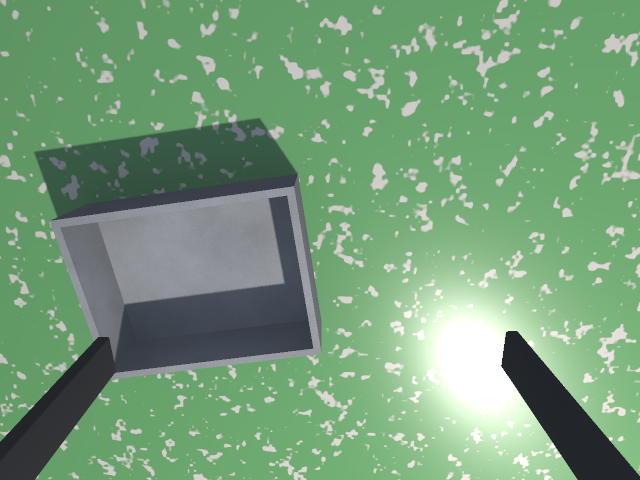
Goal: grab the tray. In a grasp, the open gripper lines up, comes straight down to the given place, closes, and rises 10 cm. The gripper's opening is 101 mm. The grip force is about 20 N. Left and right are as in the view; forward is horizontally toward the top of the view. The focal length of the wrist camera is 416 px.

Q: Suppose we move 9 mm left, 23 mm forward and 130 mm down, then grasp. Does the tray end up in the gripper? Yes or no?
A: No

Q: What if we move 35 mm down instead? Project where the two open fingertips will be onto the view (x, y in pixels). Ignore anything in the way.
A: (162, 293) and (459, 288)

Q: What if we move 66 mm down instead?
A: (189, 260) and (435, 256)

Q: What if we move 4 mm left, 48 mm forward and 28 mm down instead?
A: (119, 155) and (470, 148)

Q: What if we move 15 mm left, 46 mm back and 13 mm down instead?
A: (110, 450) and (420, 447)

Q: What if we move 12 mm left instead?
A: (69, 353) and (457, 347)
